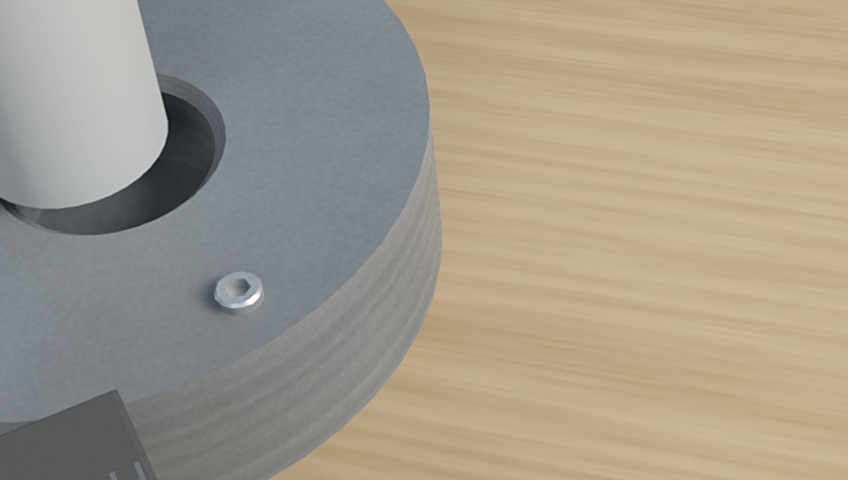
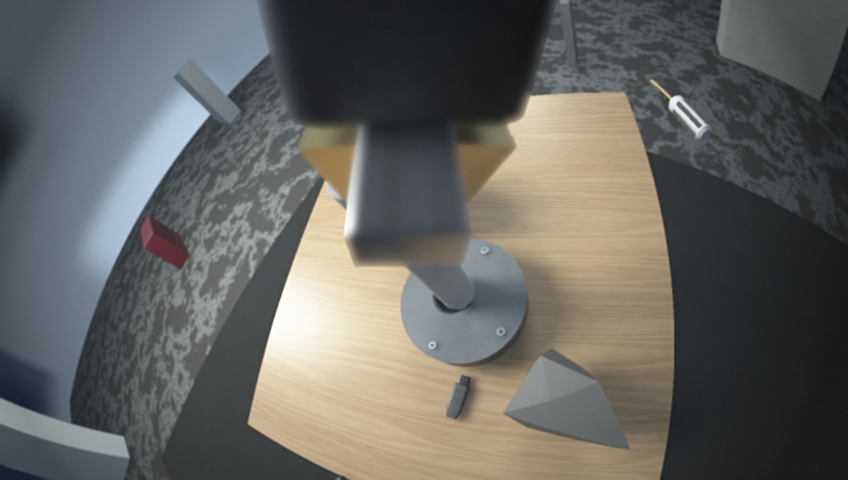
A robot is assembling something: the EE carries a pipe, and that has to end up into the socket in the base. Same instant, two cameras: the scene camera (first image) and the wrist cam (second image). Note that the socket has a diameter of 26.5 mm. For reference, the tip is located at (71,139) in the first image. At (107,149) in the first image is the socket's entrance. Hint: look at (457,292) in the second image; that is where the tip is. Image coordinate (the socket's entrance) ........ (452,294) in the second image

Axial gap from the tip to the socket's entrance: 2 mm
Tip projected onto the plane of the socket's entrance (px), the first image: (74,151)
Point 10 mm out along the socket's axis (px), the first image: (89,88)
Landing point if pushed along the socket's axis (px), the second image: (458,293)
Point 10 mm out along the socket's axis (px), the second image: (448,289)

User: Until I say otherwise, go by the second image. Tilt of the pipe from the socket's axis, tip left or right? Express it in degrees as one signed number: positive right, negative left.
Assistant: 0.1
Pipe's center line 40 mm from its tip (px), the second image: (438,270)

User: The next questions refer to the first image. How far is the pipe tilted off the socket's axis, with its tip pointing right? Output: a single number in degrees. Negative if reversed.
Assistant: -0.2

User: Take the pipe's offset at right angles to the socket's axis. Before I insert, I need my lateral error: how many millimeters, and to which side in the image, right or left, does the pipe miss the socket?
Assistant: 4 mm, left

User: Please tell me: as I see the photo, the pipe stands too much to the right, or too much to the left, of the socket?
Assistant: Too much to the left
